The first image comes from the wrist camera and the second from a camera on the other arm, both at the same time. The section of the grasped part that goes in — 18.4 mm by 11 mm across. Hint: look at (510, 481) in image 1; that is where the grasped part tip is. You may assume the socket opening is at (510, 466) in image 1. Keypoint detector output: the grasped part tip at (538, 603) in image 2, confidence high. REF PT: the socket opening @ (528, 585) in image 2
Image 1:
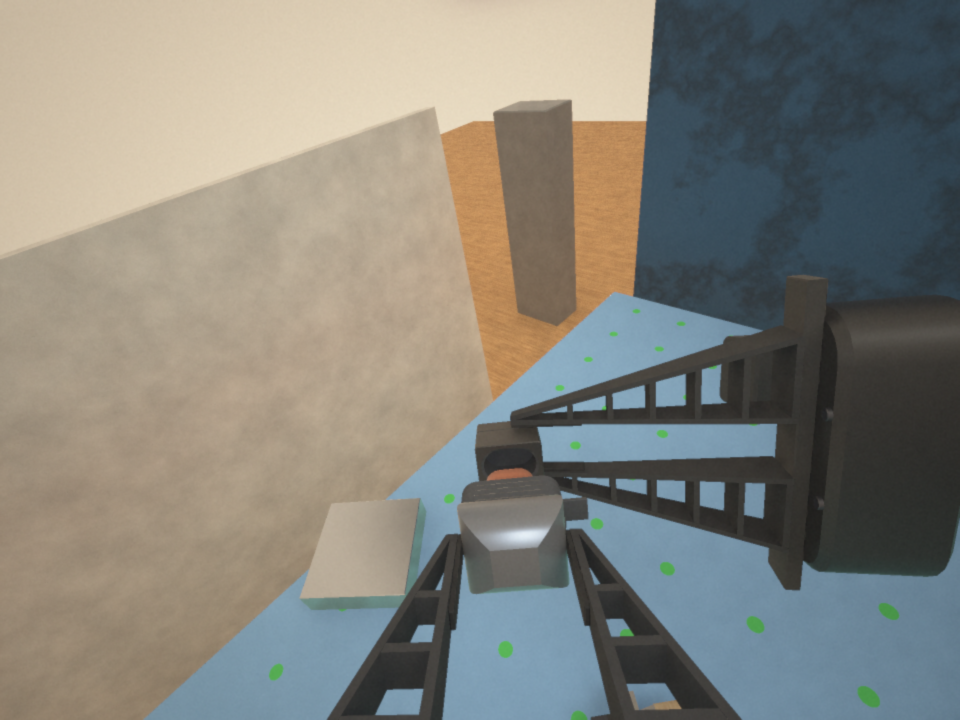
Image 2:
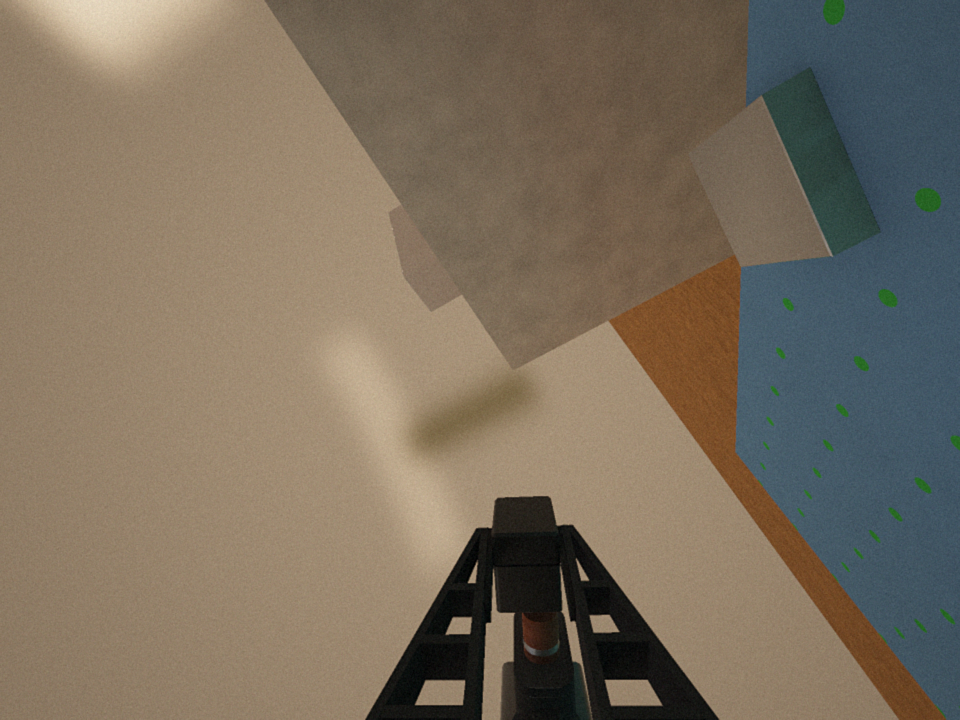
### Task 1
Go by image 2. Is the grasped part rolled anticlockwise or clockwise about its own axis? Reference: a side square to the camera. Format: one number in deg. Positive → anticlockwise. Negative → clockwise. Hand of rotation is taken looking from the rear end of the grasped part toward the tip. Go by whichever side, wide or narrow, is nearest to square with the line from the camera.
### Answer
-1
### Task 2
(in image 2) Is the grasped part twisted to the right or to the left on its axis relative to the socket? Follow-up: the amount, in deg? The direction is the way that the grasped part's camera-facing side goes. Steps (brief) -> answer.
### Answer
Across its tip, its midline runs from (522, 603) to (555, 603)
Matched to the socket, that would run from (522, 603) to (555, 603)
So it's rolled about 0°
So: 0 degrees
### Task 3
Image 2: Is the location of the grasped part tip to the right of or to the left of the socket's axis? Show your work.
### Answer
Tip at (538, 603), socket at (528, 585)
Gap along the axis ≈ 6.5 mm
Pushed straight in, it lands at (537, 584)
Its miss has a component of 9.6 px to the right
Scale that way ≈ 3.17 px/mm
Offset = 9.6 / 3.17 = 3.0 mm
So: right
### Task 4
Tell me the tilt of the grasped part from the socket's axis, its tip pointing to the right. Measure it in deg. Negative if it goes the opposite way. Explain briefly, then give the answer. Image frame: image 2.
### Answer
Tip at (538, 603)
30 mm back along its center line: (543, 689)
If it were straight, that would be at (544, 689)
The difference has a component of 0.2 px to the left
At about 3.09 px/mm, that's 0.2 / 3.09 = 0.1 mm
Its rear end leans asin(0.1 / 30) = 0° that way
So: 0
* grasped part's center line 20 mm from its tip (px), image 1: (512, 512)
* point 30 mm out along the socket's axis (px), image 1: (513, 510)
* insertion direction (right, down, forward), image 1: [0.04, -0.26, 0.96]
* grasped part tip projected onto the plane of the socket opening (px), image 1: (509, 473)
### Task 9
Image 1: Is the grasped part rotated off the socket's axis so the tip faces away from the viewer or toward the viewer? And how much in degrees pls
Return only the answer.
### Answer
0 degrees
